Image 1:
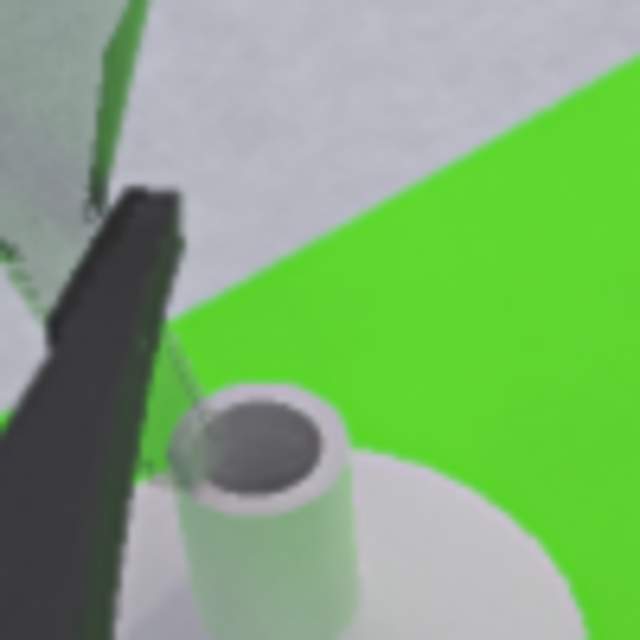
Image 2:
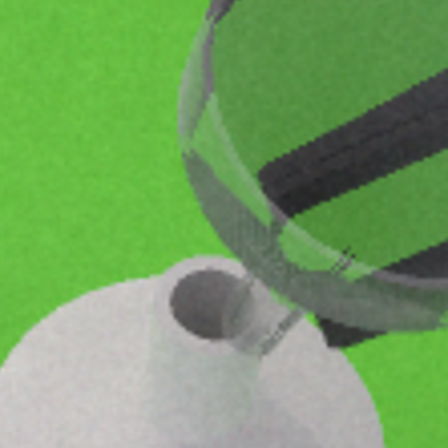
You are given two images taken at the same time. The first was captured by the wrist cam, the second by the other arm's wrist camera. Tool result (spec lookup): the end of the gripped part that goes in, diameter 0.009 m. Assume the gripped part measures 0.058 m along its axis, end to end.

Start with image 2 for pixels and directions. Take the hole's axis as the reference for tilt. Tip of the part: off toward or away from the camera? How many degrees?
Away, 13°
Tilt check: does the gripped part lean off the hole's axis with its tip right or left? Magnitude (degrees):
Left, 8 degrees
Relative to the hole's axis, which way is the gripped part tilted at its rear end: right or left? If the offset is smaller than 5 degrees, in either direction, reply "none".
Right
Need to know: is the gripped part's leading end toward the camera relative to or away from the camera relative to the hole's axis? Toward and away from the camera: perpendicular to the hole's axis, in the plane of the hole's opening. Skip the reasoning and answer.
Toward
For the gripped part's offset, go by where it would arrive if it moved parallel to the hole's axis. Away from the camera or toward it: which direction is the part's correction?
Away from the camera.
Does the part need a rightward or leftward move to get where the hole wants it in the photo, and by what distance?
Leftward, 5.0 mm
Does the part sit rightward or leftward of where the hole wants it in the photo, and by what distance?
Rightward, 5.0 mm
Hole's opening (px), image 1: [257, 447]
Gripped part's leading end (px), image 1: [183, 454]
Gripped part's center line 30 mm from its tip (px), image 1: [20, 171]
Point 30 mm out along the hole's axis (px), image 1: [221, 155]
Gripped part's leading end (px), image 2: [252, 327]
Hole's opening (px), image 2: [213, 304]
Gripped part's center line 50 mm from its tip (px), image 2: [391, 122]
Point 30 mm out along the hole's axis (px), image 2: [250, 127]
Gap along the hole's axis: 0.19 cm
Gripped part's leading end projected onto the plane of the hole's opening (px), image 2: [250, 336]
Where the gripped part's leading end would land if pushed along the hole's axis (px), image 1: [185, 471]
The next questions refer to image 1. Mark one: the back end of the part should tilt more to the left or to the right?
right
